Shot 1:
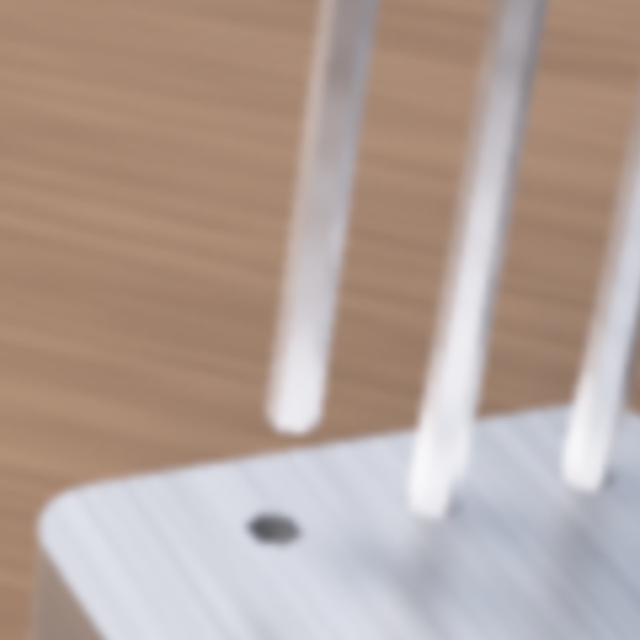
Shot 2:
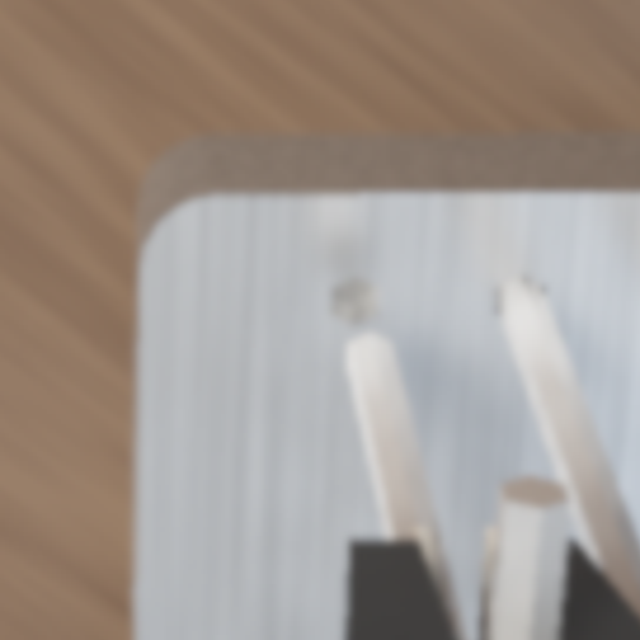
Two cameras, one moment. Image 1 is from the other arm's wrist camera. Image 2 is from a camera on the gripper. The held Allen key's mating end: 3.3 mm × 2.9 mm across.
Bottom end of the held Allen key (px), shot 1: (291, 420)
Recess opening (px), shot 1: (273, 529)
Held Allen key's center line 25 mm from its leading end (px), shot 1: (340, 64)
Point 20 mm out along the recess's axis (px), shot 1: (310, 263)
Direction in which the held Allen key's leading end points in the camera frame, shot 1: [-0.06, 0.78, 0.62]
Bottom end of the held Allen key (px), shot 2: (369, 352)
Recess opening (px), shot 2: (355, 301)
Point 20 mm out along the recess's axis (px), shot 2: (385, 426)
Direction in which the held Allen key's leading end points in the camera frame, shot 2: [-0.01, -0.48, 0.88]
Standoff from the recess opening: 0.009 m
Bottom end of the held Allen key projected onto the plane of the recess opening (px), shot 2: (357, 302)
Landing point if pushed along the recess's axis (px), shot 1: (276, 530)
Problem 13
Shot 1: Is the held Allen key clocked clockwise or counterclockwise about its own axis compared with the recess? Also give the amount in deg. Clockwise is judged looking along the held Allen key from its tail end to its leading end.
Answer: 0°
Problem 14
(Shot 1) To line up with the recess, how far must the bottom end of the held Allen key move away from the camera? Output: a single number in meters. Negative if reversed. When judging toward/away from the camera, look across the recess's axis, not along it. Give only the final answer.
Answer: 0.000
